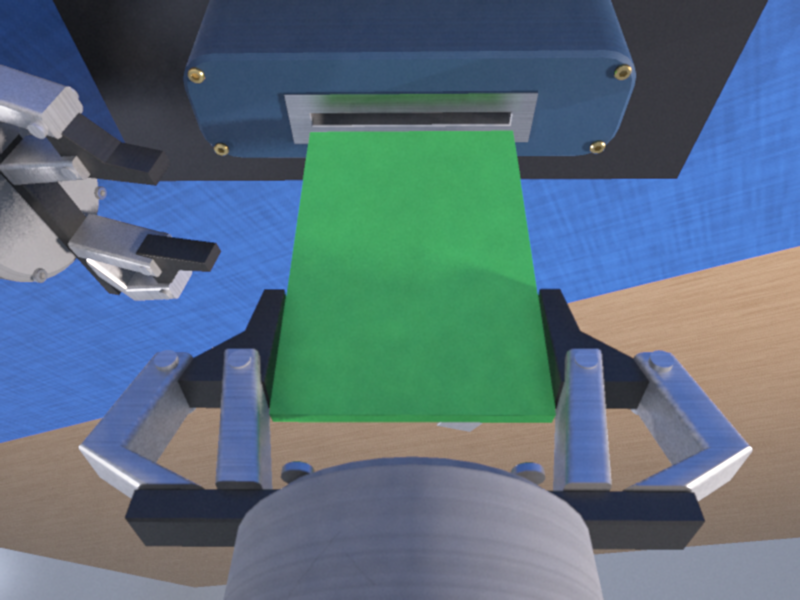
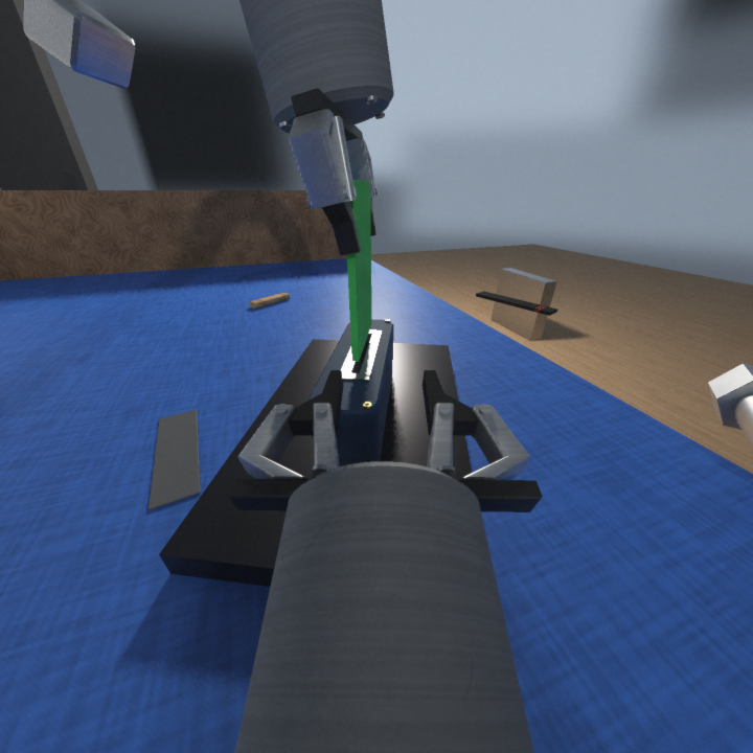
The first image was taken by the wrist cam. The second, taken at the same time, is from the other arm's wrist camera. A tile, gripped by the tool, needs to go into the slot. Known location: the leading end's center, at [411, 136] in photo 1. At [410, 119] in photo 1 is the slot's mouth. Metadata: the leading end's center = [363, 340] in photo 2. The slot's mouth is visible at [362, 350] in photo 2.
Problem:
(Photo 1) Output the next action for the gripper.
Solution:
It's lined up and straight, so guide it straight in.
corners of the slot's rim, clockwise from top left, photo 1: [310, 113], [511, 112], [509, 124], [312, 126]
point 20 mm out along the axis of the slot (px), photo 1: [410, 165]
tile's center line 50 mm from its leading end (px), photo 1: [411, 270]
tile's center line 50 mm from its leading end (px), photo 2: [361, 261]
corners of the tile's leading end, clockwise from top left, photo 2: [366, 324], [371, 324], [358, 361], [352, 361]
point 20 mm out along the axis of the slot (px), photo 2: [362, 322]
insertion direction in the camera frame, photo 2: [0.00, 0.86, 0.51]
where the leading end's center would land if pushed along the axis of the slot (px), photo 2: [363, 350]
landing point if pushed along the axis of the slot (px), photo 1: [411, 120]
